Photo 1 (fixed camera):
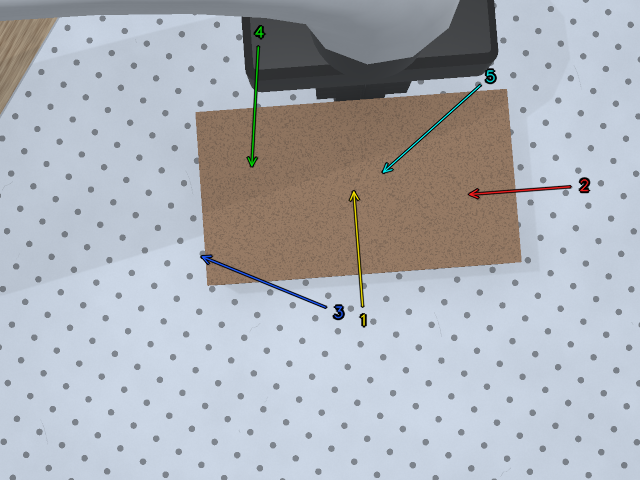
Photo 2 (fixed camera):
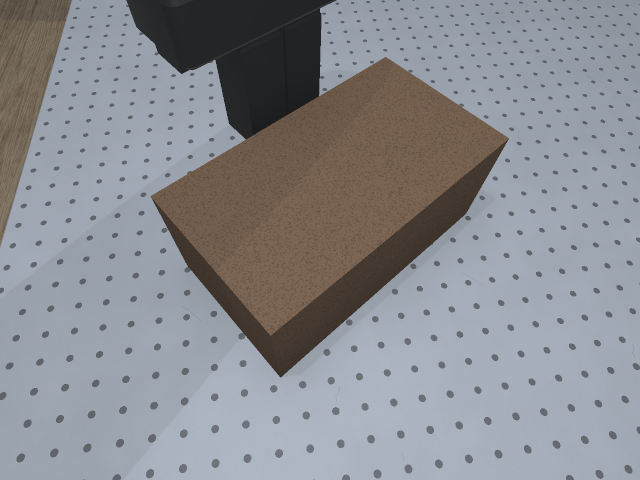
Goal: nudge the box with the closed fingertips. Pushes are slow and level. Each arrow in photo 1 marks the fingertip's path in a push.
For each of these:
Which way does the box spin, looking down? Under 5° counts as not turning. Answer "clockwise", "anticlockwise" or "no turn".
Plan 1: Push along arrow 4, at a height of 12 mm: anticlockwise
